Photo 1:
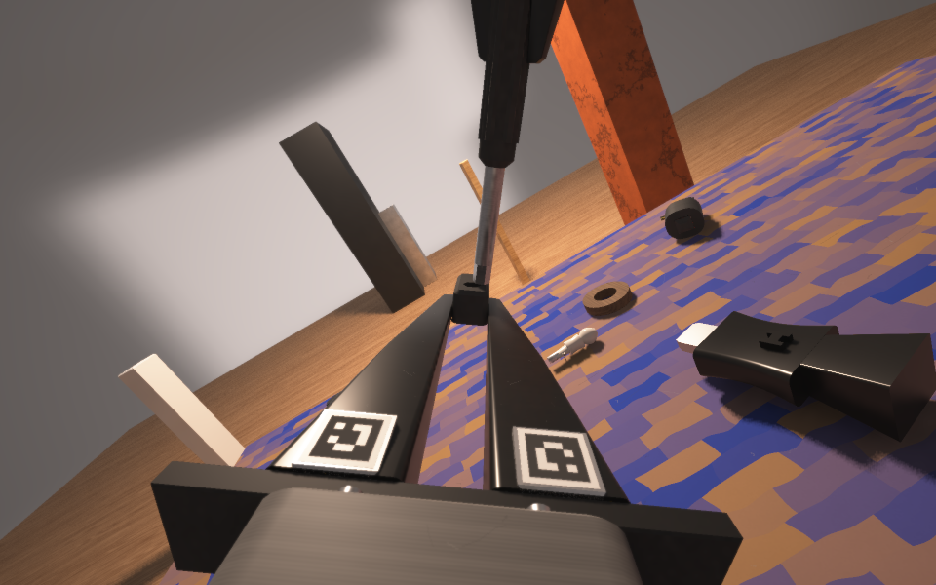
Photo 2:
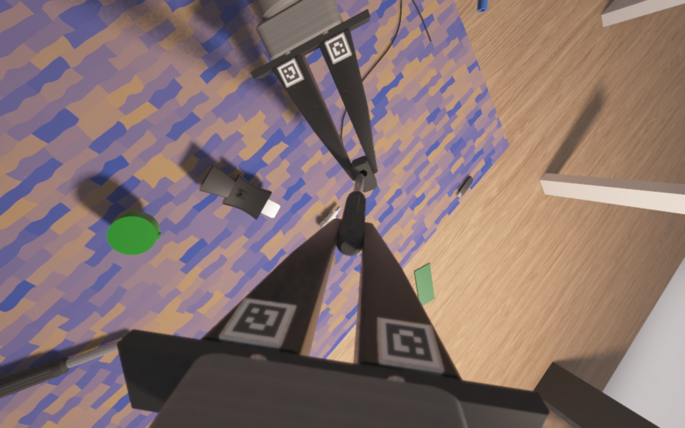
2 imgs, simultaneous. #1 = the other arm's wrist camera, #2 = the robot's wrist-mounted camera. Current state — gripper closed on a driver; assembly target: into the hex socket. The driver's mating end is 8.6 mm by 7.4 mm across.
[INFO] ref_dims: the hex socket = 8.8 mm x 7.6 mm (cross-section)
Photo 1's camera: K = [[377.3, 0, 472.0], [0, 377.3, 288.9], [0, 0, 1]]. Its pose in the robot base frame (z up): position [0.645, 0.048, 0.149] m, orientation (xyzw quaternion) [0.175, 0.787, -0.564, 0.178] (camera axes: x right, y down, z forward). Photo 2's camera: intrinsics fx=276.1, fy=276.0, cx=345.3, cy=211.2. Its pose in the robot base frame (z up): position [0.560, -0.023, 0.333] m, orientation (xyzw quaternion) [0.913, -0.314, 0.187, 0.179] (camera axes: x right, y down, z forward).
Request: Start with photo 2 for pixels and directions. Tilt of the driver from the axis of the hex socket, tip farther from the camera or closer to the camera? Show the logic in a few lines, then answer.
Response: If it were straight, the driver would be seen about 25° from end-on
It's seen about 19° from end-on
Its tail end leans 25 - 19 = 6° closer to the camera, so its tip points farther from the camera
Answer: Farther

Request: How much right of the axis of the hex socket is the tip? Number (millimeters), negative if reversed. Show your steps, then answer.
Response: Tip at (360, 177), hex socket at (363, 173)
Gap along the axis ≈ 1.0 mm
Pushed straight in, it lands at (360, 176)
Its miss has a component of 3.5 px left
Scale that way ≈ 1.01 px/mm
Offset = 3.5 / 1.01 = 3.5 mm
Answer: -3.5

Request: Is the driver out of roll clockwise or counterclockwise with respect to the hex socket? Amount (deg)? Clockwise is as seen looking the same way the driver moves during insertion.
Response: Unclear from this view: somewhere between 24° clockwise and 6° counterclockwise. I'd look again from closer, or from another side.

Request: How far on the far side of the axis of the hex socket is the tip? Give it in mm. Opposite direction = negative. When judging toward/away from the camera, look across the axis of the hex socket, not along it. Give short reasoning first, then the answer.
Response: Photo 2: tip at (360, 177), hex socket at (363, 173)
Photo 1: tip at (480, 282), hex socket at (471, 284)
Let g be the gap along the axis, d the offset away from photo 2's camera, and s the offset to the right in photo 2
s ≈ -3.4 mm
In photo 2 it looks 3.2 mm out along the axis: 0.4 g + 0.91 d + 0.01 s = 3.2
In photo 1 it looks 1.4 mm out along the axis: 0.96 g + 0.27 d + 0.1 s = 1.4
Solving: g = 0.9 mm, d = 3.1 mm
Answer: 3.1

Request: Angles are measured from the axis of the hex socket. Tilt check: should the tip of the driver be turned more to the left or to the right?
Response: left

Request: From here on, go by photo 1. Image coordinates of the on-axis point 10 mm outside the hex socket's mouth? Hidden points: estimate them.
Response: (473, 264)

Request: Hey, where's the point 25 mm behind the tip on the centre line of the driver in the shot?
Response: (487, 232)

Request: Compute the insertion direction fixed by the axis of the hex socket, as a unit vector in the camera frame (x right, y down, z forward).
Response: [-0.08, 0.95, 0.30]

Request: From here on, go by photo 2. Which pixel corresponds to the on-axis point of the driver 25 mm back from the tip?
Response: (358, 185)

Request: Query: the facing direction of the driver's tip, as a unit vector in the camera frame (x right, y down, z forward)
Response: [0.10, -0.43, 0.90]

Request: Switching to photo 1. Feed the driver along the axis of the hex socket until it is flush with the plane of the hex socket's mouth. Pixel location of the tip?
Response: (480, 284)

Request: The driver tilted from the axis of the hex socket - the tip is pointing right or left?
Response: Left

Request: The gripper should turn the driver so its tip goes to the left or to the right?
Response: So the tip goes to the right.
